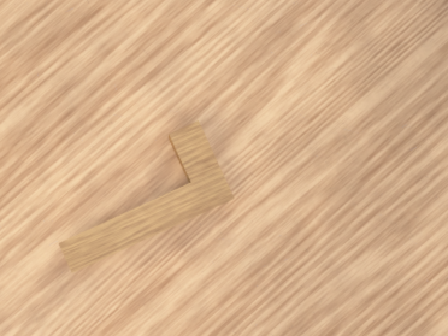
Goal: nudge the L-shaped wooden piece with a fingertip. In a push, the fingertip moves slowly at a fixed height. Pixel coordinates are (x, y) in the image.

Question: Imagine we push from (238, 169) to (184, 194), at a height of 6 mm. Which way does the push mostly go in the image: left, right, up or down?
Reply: left

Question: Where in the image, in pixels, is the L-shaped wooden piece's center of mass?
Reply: (157, 204)

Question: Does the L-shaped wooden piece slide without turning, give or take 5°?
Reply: Yes.
